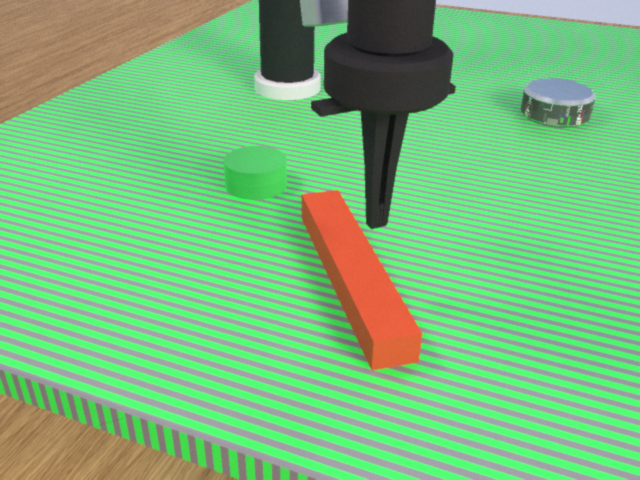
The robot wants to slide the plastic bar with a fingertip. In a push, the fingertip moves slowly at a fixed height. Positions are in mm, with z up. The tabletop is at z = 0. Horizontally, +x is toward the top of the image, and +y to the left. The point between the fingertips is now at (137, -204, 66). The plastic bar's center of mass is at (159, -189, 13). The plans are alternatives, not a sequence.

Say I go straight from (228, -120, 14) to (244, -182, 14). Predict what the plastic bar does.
It slides, and turns clockwise by about 15° (seen from above).

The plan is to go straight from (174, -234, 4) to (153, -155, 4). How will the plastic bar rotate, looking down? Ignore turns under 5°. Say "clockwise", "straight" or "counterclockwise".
counterclockwise

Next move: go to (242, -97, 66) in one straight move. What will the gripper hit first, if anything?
Nothing

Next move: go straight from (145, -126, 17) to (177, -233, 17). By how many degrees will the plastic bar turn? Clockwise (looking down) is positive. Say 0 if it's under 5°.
29

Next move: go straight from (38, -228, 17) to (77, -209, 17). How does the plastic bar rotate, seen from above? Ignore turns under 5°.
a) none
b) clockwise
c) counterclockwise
a

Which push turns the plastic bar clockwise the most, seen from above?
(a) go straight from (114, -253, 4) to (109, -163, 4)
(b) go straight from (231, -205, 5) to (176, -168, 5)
(a)

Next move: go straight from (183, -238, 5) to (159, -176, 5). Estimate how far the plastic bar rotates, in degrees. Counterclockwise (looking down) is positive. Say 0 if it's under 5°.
16

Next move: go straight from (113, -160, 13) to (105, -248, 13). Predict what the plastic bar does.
It slides, and turns counterclockwise by about 30° (seen from above).

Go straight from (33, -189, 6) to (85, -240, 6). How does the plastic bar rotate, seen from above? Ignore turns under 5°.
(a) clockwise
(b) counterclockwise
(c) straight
b

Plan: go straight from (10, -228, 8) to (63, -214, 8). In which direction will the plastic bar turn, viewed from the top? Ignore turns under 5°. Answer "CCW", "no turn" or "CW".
no turn
